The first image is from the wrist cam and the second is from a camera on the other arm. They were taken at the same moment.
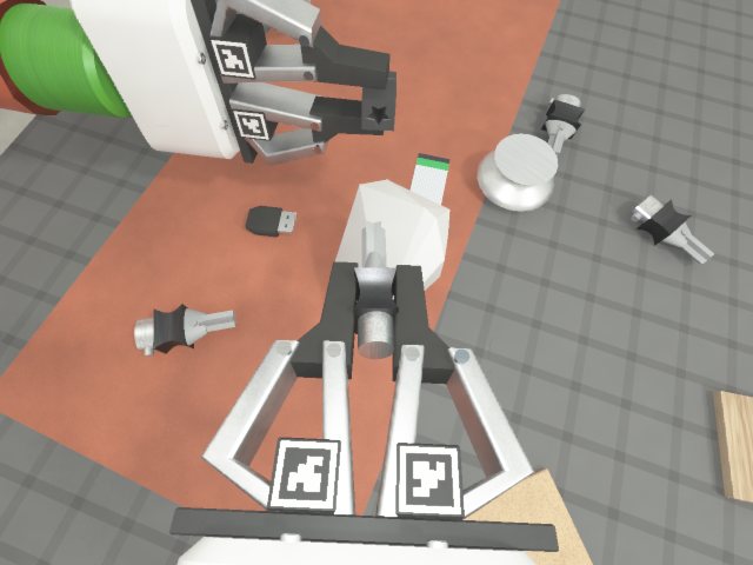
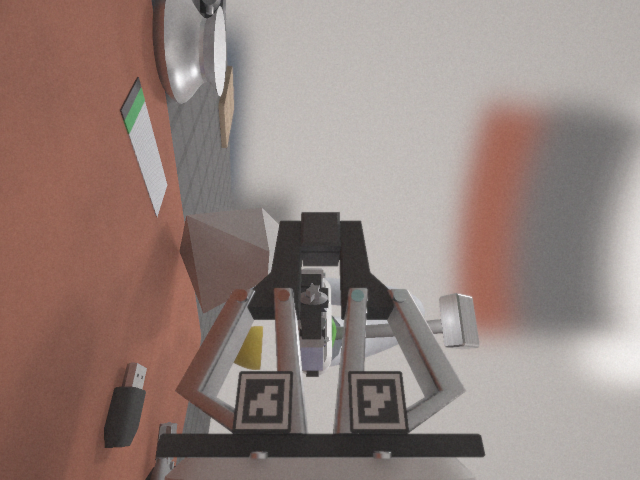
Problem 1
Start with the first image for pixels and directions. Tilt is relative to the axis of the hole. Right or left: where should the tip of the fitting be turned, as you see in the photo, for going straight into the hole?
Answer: right

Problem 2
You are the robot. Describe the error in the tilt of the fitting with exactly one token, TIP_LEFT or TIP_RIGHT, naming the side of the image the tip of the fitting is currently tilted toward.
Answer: TIP_LEFT

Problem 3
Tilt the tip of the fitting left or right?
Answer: Right

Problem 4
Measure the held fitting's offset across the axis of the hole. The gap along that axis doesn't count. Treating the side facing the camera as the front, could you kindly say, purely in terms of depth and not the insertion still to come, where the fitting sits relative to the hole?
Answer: Behind it

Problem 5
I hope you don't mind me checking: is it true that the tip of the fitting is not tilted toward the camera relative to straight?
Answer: No

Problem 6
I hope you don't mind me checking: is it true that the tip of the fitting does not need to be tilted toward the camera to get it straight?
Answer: Yes
